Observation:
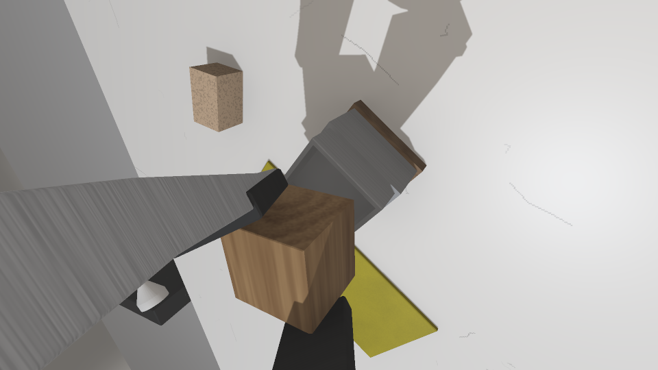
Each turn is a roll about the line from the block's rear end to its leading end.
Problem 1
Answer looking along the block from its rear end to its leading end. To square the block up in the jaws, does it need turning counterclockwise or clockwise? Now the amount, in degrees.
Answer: 28° counterclockwise

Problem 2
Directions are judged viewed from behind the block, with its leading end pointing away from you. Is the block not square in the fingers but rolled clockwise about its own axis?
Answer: Yes

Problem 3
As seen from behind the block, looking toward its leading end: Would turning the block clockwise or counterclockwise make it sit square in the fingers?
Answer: Counterclockwise
